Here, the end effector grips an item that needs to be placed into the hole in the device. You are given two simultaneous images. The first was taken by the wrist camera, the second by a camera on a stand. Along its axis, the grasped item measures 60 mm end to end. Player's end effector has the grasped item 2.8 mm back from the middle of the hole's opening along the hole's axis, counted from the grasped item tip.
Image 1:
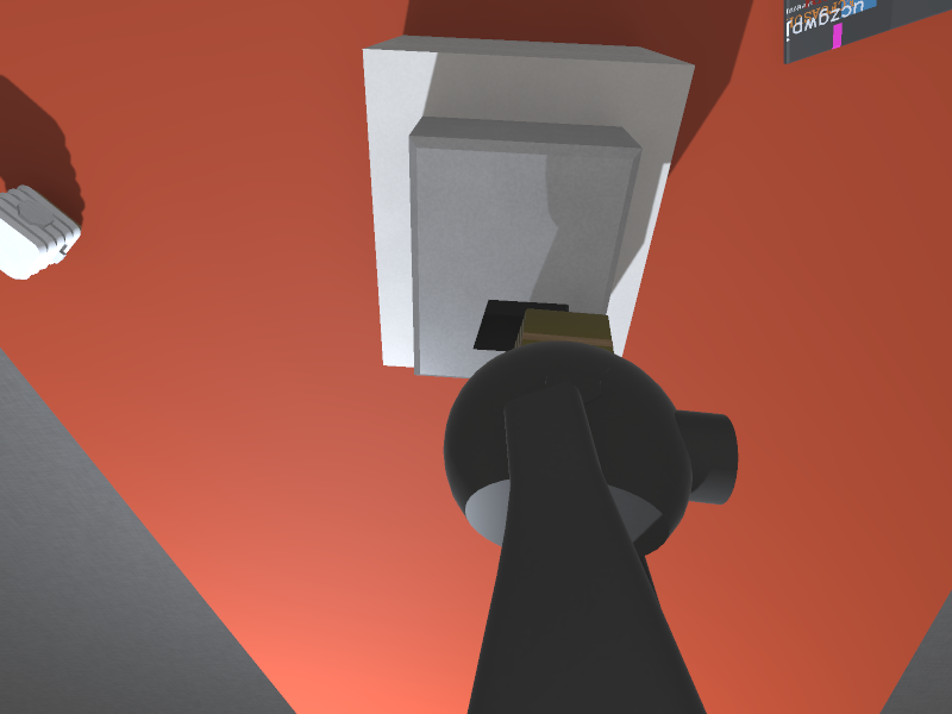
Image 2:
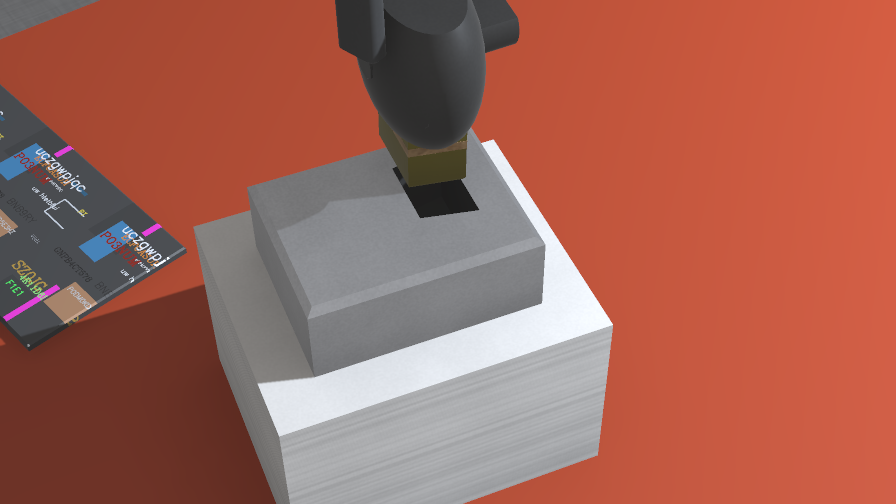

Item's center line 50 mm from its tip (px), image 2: x=418, y=20

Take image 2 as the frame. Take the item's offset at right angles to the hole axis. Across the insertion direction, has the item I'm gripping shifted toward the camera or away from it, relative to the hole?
It has shifted away from the camera.

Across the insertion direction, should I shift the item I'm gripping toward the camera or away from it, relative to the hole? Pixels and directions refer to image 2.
I should shift it toward the camera.
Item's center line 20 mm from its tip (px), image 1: x=563, y=380

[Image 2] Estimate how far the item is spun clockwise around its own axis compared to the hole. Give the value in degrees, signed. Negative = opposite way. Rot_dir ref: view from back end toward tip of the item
-2

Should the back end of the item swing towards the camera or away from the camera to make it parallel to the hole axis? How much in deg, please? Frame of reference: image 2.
Away, 6°

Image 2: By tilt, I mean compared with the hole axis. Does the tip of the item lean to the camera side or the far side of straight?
It leans to the far side, by 6°.
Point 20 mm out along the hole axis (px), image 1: x=528, y=372
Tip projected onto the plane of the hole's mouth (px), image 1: x=562, y=330
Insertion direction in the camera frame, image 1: [0.06, -0.56, 0.83]
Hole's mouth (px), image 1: x=525, y=328
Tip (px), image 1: x=563, y=336

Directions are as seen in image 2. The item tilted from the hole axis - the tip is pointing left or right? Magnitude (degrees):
Left, 1°
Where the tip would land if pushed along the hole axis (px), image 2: x=419, y=161

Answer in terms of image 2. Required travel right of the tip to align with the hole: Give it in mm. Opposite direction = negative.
3

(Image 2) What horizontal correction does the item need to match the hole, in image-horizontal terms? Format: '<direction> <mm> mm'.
right 3 mm
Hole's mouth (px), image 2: x=432, y=185
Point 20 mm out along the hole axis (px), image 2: x=431, y=130
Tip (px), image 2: x=419, y=154
